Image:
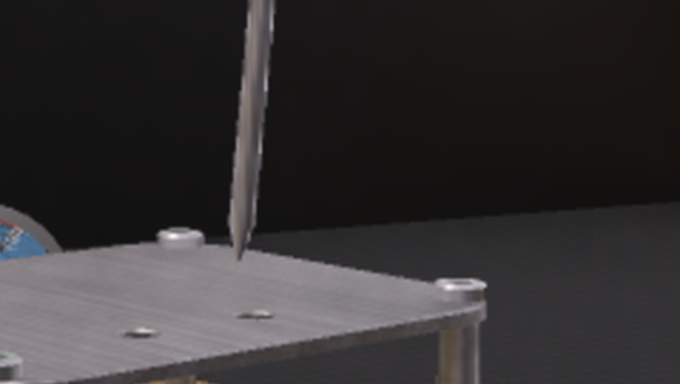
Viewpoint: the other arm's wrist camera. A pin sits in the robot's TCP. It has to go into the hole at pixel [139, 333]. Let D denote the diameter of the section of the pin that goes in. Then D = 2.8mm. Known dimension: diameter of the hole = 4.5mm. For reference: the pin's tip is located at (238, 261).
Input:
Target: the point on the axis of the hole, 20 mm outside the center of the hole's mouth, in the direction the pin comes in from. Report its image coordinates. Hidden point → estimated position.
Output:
(140, 153)
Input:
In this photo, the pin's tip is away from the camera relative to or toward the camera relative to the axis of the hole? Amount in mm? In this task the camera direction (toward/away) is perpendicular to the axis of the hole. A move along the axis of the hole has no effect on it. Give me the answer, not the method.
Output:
2 mm toward
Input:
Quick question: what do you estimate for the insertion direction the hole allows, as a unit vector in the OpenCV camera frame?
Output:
[-0.01, 1.00, 0.06]
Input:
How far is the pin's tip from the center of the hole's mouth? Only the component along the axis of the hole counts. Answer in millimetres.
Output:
8 mm
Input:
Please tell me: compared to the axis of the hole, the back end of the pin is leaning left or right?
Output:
Right
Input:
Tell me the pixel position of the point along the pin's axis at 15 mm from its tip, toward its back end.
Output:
(250, 124)
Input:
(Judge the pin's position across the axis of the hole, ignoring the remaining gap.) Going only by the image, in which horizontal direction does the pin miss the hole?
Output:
Rightward
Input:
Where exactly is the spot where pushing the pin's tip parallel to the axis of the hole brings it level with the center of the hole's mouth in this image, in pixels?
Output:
(237, 339)
